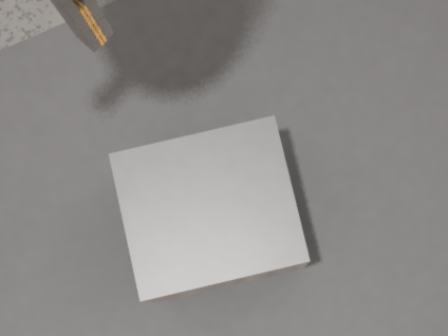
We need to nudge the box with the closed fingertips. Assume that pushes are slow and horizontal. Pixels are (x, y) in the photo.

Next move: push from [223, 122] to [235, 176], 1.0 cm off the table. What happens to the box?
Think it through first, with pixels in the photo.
In the photo, it goes mostly down.
The center of mass is at [213, 215]. Projected to the push's height, it's at [217, 221].
The push's line passes right of the center of mass.
Pushing down, right of the center of mass, turns it clockwise.
Answer: It slides, and turns clockwise by about 10° (seen from above).
